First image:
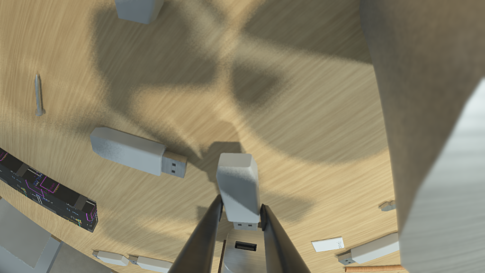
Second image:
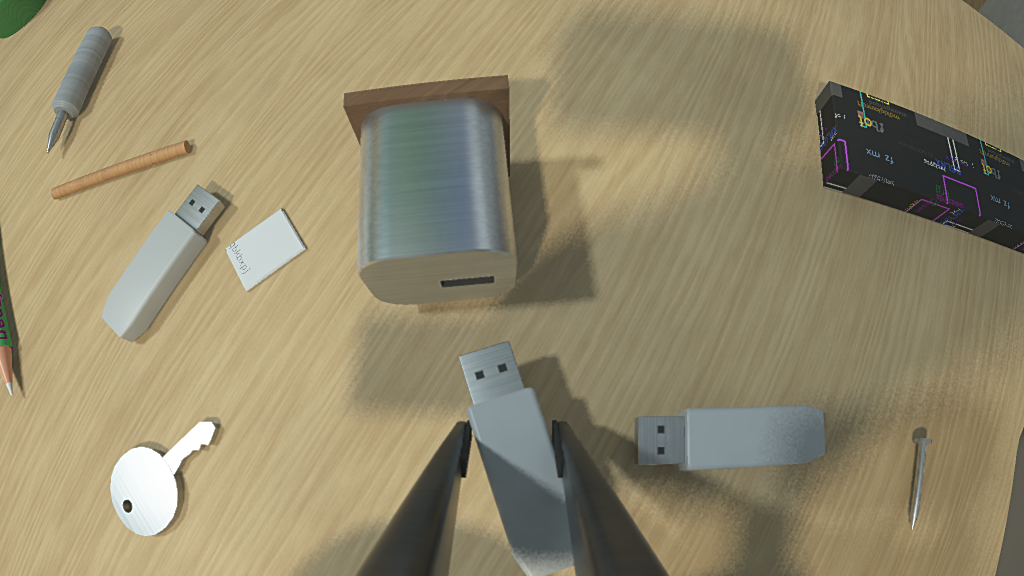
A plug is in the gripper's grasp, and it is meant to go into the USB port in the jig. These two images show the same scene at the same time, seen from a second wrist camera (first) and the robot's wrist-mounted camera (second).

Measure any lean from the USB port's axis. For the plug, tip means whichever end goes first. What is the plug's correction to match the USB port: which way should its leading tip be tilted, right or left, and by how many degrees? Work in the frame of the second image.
Right, 12 degrees
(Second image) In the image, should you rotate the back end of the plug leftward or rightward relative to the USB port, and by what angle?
Leftward, 12°
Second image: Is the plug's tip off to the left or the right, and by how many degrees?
The left, 12°
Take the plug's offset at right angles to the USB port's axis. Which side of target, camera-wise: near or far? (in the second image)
Far.
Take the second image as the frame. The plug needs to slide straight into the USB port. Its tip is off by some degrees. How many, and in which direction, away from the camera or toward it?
2 degrees, away from the camera.
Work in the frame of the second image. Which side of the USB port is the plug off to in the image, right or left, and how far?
Right, 2.5 mm
